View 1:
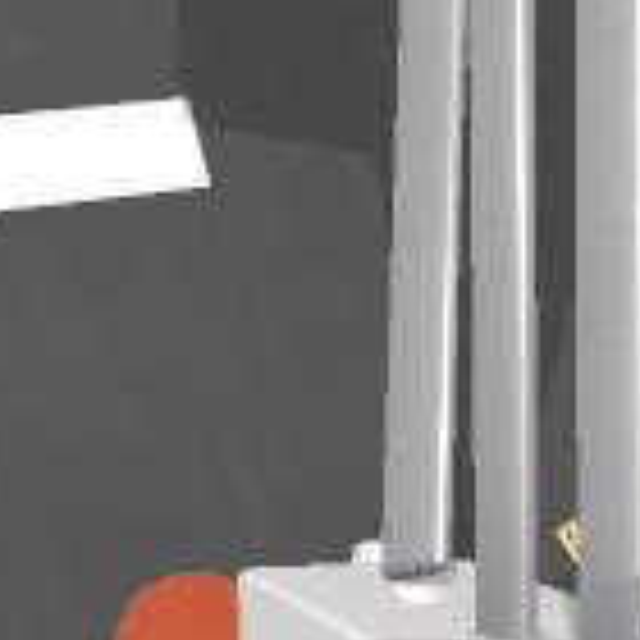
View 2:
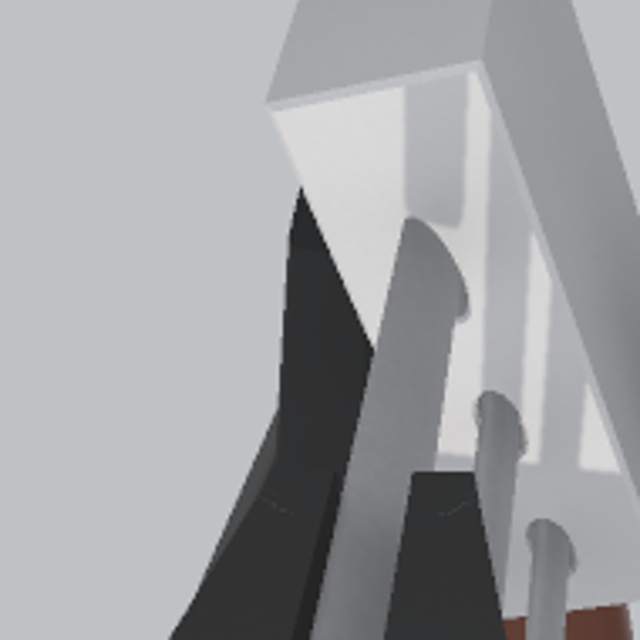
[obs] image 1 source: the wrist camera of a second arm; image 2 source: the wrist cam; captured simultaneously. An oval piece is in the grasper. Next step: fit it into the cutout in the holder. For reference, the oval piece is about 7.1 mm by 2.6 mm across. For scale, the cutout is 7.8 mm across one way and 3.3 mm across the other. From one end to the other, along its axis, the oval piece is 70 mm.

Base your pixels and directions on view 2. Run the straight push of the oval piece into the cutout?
Not yet. Swing the oval piece's tail end 17° further from the camera, pivoting on its tip. Turn it 16° clockwise, as seen from its tail end. Shift the oval piece 0.12 cm to the right and 0.38 cm further from the camera. Then push it straight in.
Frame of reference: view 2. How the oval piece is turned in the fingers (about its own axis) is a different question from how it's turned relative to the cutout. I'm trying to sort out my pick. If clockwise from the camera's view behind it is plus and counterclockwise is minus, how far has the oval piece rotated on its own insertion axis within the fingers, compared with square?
-31°
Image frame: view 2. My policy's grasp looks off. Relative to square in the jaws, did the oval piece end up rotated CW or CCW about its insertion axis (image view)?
CCW
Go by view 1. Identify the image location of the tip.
(415, 574)
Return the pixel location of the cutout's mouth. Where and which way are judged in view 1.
(424, 595)
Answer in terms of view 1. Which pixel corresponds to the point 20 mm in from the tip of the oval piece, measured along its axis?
(424, 272)
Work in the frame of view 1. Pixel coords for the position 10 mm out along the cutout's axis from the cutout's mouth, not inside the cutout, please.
(422, 432)
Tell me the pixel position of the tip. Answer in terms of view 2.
(432, 252)
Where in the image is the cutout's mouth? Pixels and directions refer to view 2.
(442, 285)
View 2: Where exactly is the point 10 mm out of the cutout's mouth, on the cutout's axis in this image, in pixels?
(428, 372)
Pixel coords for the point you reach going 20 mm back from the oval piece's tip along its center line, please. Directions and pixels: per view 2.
(411, 367)
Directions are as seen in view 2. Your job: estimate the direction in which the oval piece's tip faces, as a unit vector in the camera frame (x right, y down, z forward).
[0.00, -0.33, 0.95]
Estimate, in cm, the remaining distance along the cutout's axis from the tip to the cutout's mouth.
0.08 cm
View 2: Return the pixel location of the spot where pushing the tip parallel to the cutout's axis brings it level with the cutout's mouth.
(433, 245)
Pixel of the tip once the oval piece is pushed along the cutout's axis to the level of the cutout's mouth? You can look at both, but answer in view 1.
(415, 587)
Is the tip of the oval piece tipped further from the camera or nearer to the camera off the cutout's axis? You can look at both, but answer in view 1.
Nearer
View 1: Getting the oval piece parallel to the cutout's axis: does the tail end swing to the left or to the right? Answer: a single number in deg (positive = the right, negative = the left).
-3
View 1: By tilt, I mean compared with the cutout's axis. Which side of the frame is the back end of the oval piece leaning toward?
Right
